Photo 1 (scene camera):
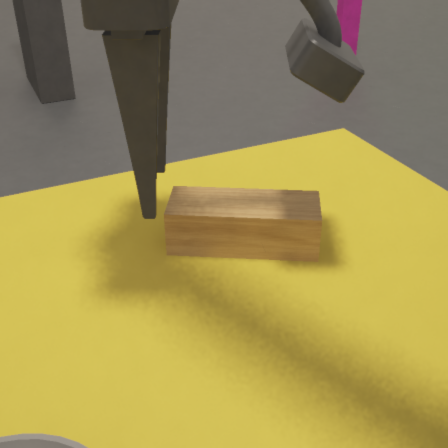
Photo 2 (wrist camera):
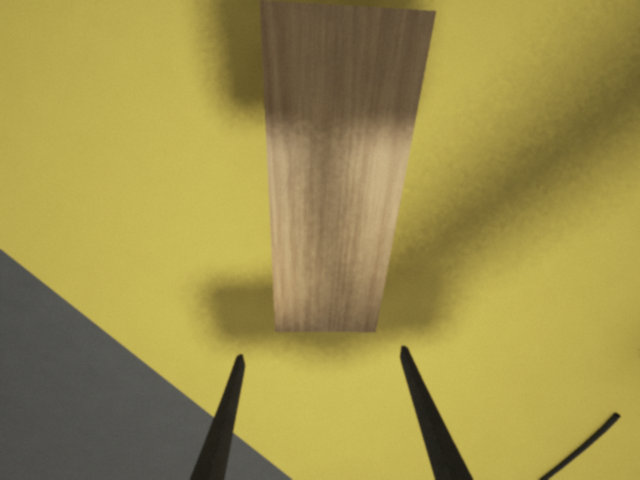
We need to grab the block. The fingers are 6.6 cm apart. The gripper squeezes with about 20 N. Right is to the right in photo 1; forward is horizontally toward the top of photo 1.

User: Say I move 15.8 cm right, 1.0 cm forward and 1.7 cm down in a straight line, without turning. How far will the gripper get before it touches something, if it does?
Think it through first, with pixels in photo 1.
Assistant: Path of the gripper's tip: (155, 193) to (369, 205)
Height above the table: 3.8 cm to 2.1 cm
After 7.3 cm, a finger hits the block at (264, 218).
Answer: About 7.3 cm
